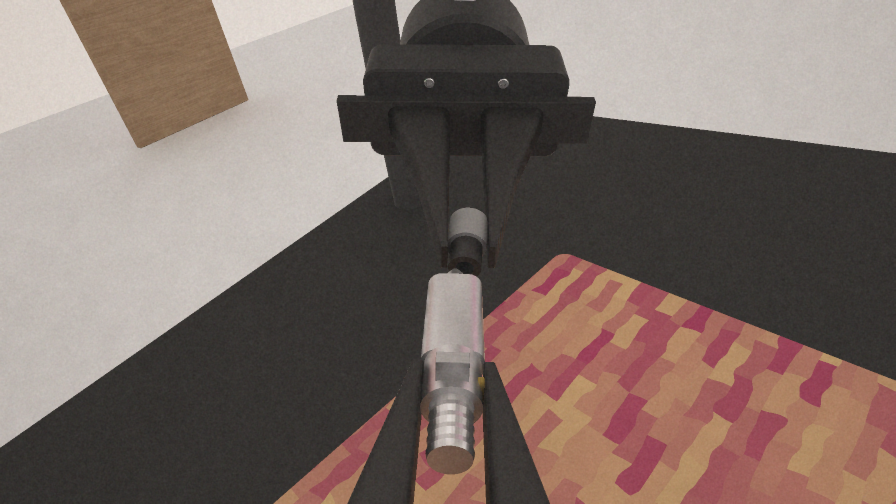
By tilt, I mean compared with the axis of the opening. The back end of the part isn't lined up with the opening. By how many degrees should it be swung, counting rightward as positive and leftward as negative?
-3°
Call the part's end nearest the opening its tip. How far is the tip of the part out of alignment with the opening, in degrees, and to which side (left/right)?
3 degrees, left
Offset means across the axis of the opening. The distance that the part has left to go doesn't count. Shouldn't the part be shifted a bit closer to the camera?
No
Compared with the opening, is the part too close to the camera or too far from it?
Too close
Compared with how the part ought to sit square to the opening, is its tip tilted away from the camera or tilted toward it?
Away from the camera
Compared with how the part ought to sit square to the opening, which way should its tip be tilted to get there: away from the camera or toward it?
Toward it
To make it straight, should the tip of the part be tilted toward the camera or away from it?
The tip should be tilted 13° toward the camera.
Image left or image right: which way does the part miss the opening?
Image left
